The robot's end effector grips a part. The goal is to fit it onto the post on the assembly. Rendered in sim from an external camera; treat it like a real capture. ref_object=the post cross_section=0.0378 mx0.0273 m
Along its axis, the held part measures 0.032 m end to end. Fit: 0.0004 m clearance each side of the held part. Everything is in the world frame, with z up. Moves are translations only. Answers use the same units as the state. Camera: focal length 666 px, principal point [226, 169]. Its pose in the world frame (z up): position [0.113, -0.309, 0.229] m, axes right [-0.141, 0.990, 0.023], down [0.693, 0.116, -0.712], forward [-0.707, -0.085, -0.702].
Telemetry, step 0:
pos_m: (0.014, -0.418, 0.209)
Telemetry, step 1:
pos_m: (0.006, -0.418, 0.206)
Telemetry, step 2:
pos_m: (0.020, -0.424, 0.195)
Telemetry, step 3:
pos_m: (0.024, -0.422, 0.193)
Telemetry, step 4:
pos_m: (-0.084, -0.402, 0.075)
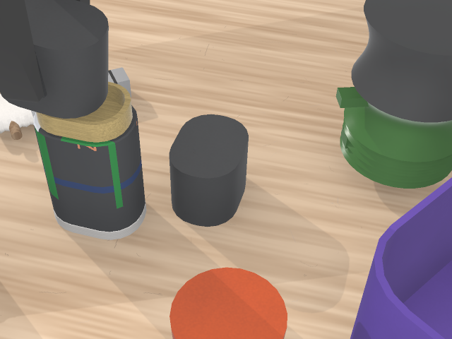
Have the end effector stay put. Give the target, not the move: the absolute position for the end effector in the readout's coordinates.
(-0.084, -0.402, 0.075)
